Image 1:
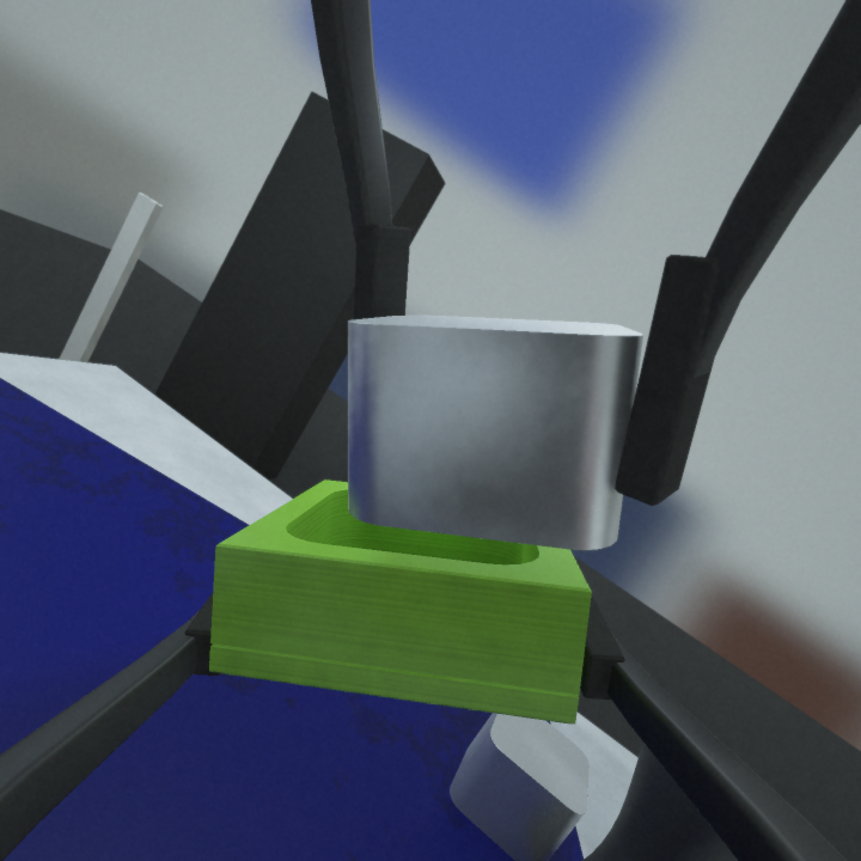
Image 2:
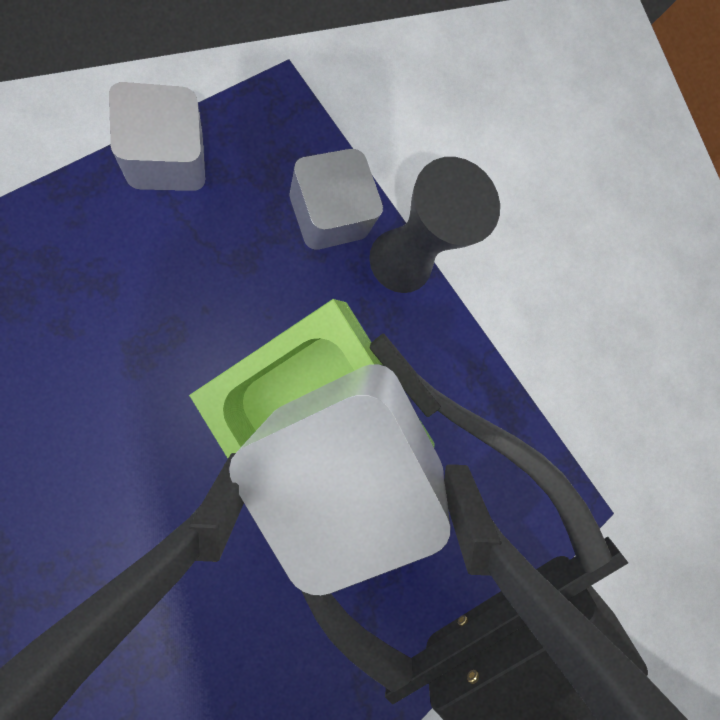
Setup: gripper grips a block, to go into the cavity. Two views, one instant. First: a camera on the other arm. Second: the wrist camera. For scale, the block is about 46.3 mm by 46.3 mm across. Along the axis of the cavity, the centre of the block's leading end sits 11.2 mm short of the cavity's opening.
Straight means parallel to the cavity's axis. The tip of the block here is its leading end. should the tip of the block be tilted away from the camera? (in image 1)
no
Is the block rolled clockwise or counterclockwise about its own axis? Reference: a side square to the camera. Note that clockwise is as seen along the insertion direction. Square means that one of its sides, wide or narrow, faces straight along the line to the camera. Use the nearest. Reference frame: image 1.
clockwise
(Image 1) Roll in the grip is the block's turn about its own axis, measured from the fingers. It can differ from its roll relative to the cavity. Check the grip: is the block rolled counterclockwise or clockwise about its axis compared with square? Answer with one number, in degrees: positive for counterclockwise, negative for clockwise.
31
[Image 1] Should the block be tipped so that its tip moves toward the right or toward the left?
Its tip should move toward the left.
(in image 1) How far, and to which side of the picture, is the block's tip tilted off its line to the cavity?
2° to the right
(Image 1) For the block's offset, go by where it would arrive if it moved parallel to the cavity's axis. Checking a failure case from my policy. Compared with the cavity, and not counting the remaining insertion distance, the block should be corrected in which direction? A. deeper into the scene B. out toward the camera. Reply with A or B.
A
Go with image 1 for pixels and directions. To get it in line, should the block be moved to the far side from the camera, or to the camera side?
To the far side from the camera, 14.6 mm.
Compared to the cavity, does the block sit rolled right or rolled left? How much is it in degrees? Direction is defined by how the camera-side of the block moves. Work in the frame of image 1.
left, 6°
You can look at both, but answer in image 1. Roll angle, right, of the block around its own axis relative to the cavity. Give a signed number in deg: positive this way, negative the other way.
-6
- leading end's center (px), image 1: [487, 489]
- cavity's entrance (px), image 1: [420, 519]
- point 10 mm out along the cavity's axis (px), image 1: [424, 476]
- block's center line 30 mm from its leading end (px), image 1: [497, 337]
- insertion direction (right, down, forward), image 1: [-0.09, 0.99, 0.10]
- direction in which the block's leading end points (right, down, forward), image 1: [-0.04, 0.97, 0.24]
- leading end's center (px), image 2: [354, 449]
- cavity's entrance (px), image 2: [306, 426]
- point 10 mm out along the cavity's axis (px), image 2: [297, 433]
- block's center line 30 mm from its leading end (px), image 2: [339, 495]
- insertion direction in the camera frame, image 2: [0.17, -0.07, 0.98]
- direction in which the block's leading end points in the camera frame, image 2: [0.12, -0.22, 0.97]
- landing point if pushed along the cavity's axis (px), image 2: [360, 440]
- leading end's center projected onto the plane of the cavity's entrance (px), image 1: [482, 544]
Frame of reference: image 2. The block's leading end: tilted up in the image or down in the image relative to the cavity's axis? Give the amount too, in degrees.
up, 8°
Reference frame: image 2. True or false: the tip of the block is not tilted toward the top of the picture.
False
